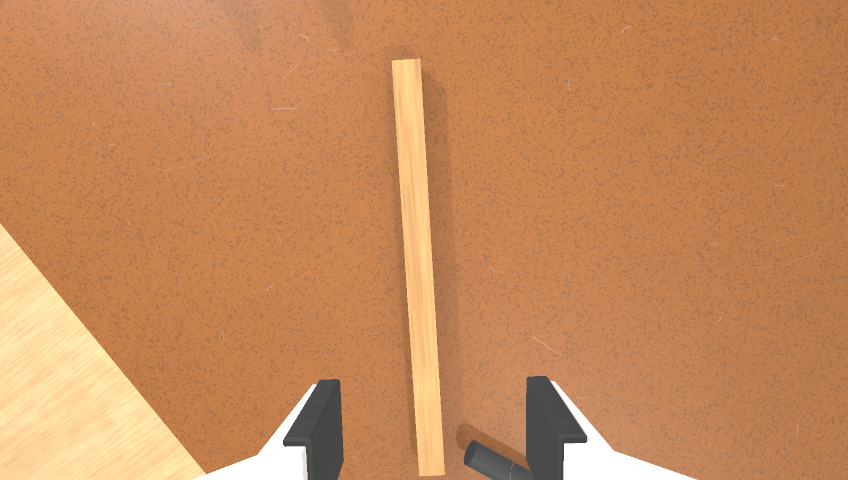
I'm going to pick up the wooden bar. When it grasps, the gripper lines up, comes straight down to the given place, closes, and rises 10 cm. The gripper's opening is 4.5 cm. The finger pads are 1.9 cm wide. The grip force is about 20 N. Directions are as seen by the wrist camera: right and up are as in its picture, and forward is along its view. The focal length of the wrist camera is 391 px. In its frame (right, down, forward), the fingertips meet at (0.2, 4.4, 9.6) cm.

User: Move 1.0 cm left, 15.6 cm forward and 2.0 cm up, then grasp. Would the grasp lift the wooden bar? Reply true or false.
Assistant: true

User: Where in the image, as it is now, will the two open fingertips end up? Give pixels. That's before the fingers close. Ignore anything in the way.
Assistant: (377, 278) and (447, 277)

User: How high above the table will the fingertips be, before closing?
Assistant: 0.5 cm

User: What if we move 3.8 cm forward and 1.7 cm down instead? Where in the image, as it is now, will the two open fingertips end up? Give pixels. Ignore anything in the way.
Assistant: (365, 419) and (496, 417)

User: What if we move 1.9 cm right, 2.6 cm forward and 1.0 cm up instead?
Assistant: (419, 350) and (563, 347)

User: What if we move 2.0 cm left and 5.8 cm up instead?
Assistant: (259, 185) and (441, 181)

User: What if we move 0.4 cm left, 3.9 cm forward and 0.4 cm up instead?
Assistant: (352, 356) and (483, 354)

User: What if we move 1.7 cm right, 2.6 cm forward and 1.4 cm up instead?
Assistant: (414, 336) and (559, 333)

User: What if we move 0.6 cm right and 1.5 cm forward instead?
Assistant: (372, 396) and (531, 394)

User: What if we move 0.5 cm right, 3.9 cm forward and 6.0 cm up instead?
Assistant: (381, 194) and (511, 191)

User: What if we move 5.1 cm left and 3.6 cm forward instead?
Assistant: (214, 371) and (346, 369)
